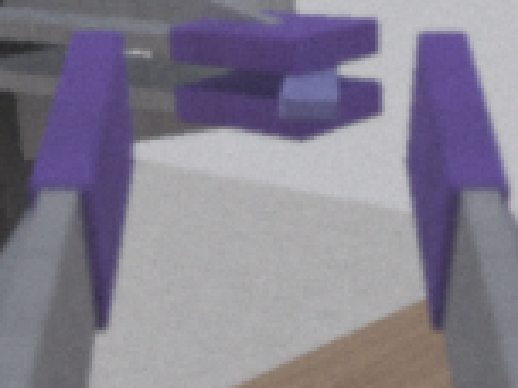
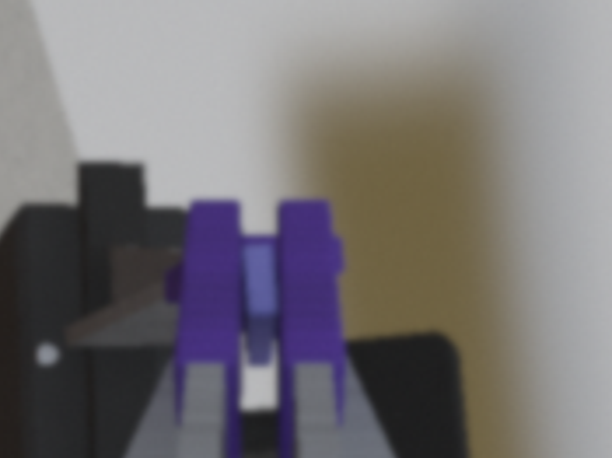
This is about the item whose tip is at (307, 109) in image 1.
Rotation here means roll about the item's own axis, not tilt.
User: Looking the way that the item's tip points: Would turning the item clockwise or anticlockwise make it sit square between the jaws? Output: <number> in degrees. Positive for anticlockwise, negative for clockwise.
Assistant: -6
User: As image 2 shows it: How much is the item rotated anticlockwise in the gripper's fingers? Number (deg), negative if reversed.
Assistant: 6
